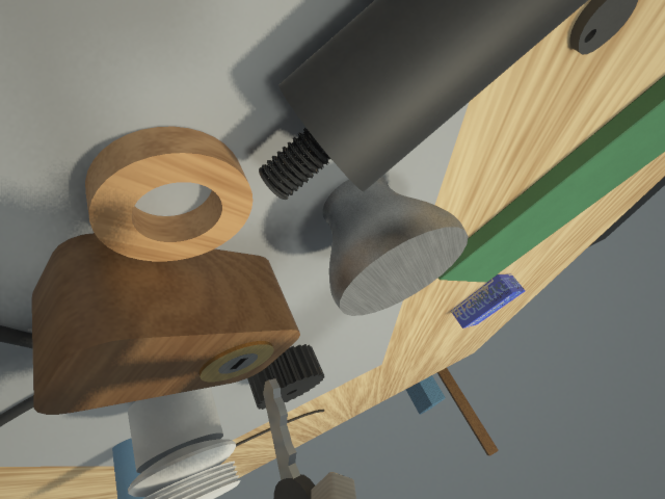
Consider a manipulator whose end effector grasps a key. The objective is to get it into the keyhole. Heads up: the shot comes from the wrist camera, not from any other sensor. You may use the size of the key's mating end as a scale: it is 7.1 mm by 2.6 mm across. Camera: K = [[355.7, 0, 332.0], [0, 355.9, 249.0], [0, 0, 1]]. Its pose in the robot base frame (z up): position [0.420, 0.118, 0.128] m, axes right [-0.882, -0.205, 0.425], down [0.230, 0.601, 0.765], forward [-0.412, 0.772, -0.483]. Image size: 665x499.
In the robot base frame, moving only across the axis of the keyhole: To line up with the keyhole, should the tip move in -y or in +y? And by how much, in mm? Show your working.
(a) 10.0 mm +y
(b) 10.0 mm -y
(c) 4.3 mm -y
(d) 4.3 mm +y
Move right ≈ -7.6 mm, along [-0.99, -0.13, 0.00]
Move away from the camera ≈ 3.3 mm, along [-0.13, 0.99, 0.00]
y: -7.6 × -0.13 + 3.3 × 0.99 = 4.3 mm
Answer: d
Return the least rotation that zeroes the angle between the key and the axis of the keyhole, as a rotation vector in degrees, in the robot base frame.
[11, -6, 0]
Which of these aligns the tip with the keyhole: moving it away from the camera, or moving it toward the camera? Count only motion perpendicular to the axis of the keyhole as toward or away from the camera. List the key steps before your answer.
Tip at x=270, y=380, keyhole at x=238, y=363
Gap along the axis ≈ 10.1 mm
Pushed straight in, it lands at x=260, y=351
Its miss has a component of 3.3 px toward the camera
Scale that way ≈ 1.01 px/mm
Offset = 3.3 / 1.01 = 3.3 mm
Answer: away
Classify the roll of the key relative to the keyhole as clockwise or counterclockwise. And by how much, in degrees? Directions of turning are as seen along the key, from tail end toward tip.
counterclockwise, 8°
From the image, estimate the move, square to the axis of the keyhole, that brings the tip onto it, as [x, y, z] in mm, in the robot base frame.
[7.1, 4.3, 0.0]
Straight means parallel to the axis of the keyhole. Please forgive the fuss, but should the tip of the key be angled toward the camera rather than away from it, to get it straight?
No
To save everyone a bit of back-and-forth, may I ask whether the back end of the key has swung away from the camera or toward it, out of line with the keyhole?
Away
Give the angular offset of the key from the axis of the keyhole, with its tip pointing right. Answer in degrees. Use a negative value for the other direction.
8
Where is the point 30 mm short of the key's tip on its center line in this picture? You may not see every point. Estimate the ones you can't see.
x=293, y=488
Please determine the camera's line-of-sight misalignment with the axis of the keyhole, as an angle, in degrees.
71°
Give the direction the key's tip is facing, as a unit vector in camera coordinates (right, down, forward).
[-0.28, -0.89, 0.36]
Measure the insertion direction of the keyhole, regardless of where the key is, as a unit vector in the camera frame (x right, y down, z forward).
[-0.43, -0.77, 0.48]
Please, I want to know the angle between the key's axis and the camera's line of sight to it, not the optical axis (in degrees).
85°
